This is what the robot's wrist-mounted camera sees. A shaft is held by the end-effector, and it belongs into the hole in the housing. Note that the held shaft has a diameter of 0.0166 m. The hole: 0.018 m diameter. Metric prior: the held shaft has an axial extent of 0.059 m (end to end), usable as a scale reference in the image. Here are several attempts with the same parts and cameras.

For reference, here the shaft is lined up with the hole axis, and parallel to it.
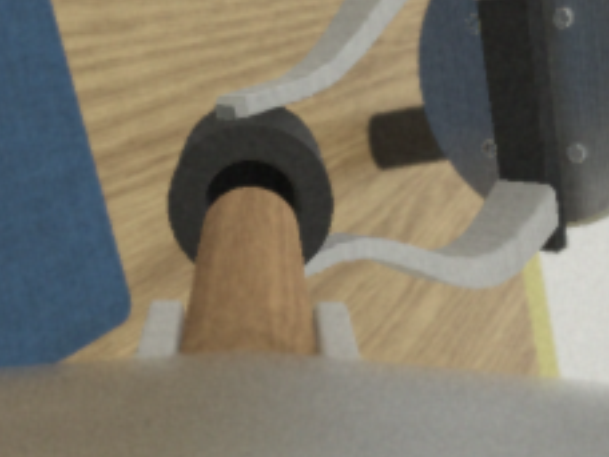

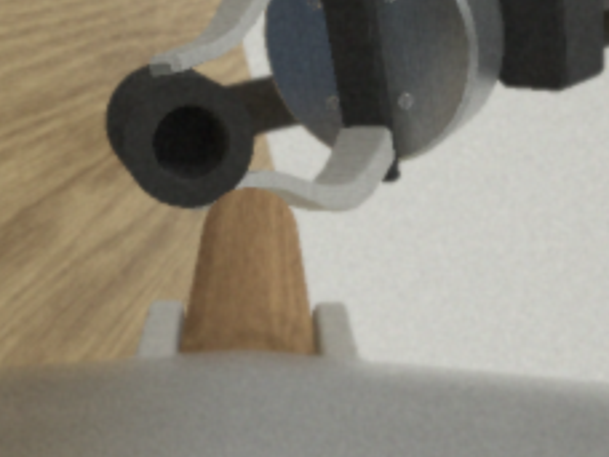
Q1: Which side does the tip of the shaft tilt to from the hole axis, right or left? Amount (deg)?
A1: 16 degrees right
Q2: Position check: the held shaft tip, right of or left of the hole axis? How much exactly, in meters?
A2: 0.004 m left
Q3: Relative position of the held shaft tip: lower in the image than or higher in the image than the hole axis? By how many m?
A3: 0.003 m lower

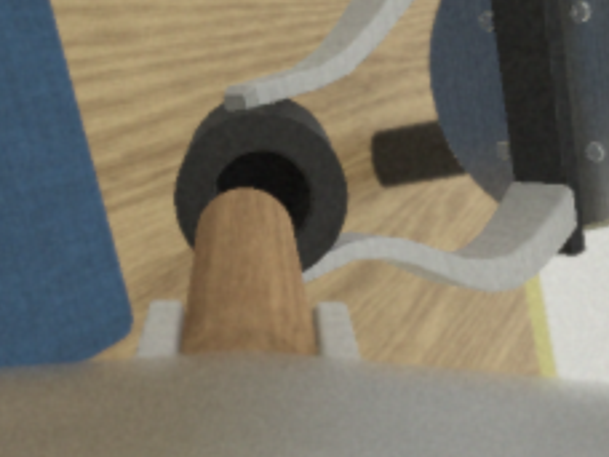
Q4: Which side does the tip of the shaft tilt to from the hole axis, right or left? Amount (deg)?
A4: 1 degree left
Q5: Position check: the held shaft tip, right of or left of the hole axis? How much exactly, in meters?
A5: 0.003 m left
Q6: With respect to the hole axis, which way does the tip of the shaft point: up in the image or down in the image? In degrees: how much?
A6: 1 degree up
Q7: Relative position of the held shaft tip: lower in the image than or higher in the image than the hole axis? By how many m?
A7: 0.004 m lower

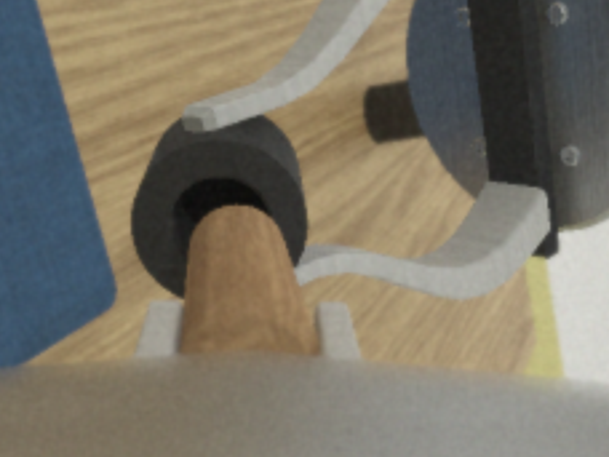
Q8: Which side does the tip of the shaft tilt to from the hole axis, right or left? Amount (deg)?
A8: 2 degrees left
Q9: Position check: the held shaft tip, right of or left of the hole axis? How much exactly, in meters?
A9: 0.003 m right
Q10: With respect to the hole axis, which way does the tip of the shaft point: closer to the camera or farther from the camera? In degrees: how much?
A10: 7 degrees farther
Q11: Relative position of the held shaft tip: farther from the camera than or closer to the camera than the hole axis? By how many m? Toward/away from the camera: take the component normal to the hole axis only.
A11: 0.002 m farther

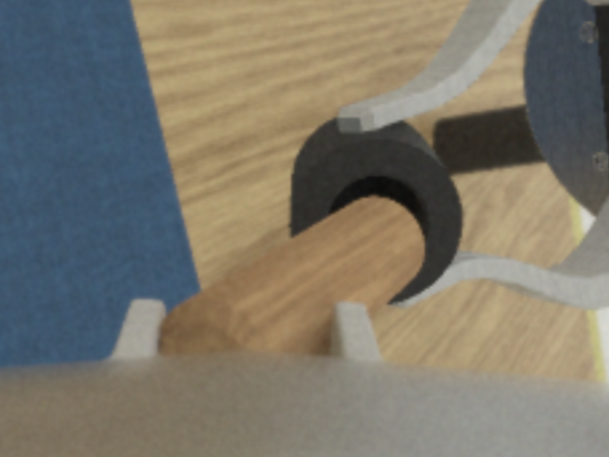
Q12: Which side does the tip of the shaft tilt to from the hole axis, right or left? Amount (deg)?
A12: 23 degrees right
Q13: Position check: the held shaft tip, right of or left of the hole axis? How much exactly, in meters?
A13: 0.000 m
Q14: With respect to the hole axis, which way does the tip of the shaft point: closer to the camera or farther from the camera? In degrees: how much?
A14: 8 degrees farther
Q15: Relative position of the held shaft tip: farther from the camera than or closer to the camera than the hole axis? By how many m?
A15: 0.000 m

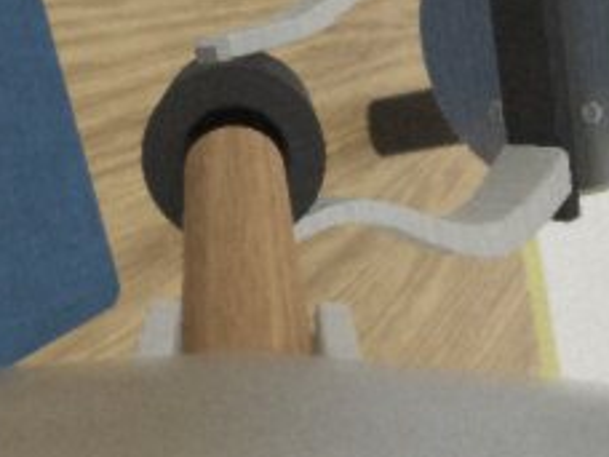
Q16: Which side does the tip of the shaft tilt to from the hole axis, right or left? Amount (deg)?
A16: 3 degrees left
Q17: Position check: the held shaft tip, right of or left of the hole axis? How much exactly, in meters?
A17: 0.000 m
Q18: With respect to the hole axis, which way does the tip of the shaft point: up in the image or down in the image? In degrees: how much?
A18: 16 degrees up
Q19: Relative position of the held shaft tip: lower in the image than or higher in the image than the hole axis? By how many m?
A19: 0.000 m

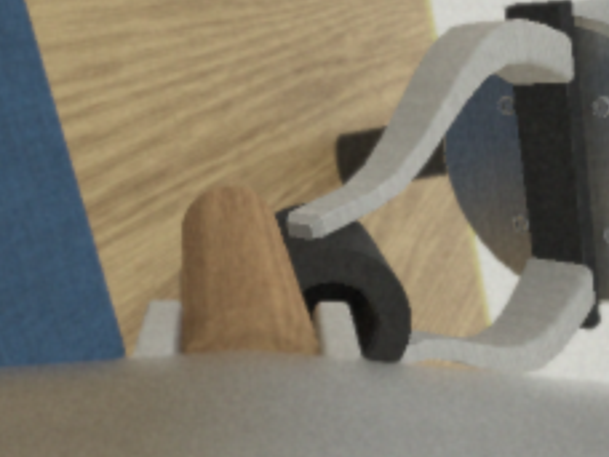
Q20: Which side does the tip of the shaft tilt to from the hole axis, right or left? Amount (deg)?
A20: 0 degrees
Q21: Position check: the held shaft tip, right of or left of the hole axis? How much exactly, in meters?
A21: 0.013 m left
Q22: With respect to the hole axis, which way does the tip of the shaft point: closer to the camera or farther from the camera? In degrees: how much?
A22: 0 degrees
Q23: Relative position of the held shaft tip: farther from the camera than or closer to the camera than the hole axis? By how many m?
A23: 0.026 m closer

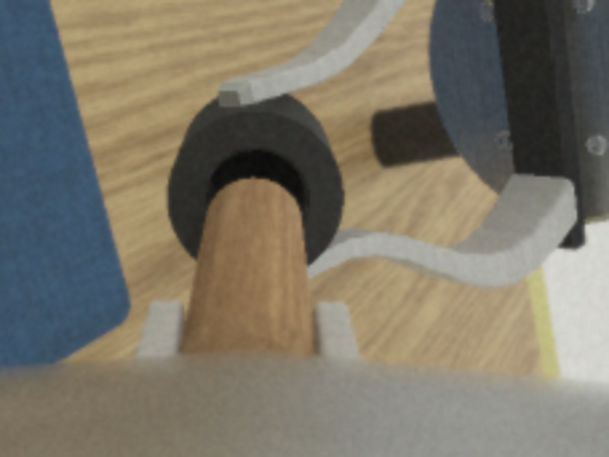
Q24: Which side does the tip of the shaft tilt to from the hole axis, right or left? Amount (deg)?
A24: 1 degree right
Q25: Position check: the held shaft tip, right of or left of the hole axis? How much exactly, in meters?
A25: 0.000 m
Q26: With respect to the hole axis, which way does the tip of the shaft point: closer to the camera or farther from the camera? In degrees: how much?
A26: 2 degrees closer
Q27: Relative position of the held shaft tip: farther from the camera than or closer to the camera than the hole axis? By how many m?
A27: 0.002 m farther
